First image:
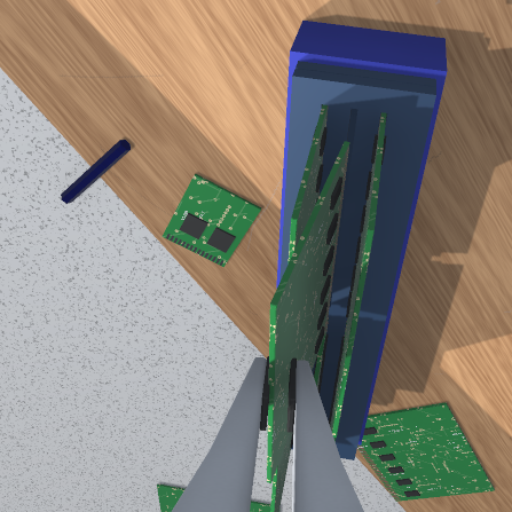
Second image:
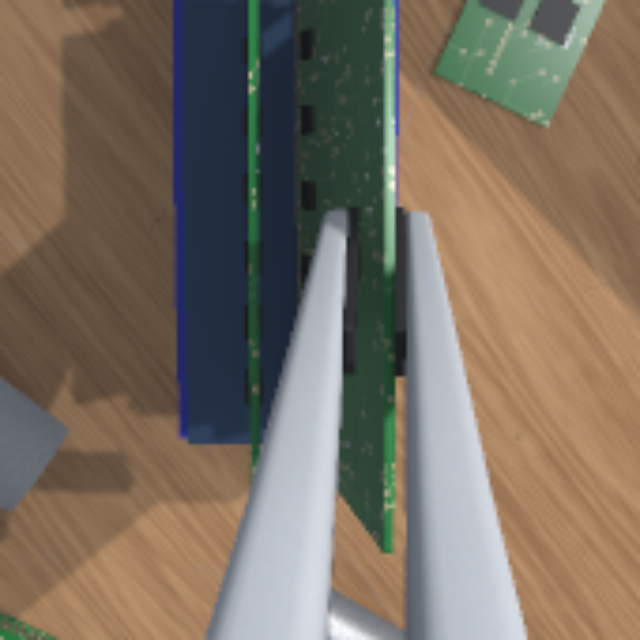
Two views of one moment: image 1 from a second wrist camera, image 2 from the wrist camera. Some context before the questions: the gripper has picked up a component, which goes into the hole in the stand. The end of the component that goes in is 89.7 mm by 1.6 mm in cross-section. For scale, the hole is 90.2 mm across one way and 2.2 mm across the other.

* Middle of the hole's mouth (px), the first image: (339, 220)
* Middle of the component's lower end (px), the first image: (334, 248)
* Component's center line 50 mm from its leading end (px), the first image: (288, 365)
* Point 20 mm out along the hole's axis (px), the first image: (333, 256)
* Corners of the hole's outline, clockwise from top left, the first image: (350, 113), (357, 113), (330, 304), (325, 303)
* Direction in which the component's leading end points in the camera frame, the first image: [0.30, -0.66, 0.69]
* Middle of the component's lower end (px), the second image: (300, 218)
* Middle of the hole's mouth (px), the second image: (296, 208)
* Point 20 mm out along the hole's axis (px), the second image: (301, 222)
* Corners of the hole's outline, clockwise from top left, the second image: (292, 3), (302, 3), (301, 402), (291, 402)
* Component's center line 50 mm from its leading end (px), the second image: (363, 239)
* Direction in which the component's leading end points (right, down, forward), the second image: [-0.21, -0.04, 0.98]
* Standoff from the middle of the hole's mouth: 15.6 mm
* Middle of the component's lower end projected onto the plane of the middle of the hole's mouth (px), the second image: (296, 207)
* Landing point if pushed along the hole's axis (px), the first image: (339, 220)
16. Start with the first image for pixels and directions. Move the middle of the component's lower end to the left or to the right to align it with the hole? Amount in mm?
0.0 mm
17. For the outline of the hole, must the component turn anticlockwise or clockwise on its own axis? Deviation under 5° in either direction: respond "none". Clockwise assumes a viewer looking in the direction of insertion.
none
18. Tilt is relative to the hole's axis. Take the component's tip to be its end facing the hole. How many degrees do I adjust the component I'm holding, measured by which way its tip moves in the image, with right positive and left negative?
-8°
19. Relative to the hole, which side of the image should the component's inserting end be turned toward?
Left
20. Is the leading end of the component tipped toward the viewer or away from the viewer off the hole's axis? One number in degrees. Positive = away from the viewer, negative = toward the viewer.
-5
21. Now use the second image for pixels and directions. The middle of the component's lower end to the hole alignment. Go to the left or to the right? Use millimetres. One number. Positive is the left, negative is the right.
0.0
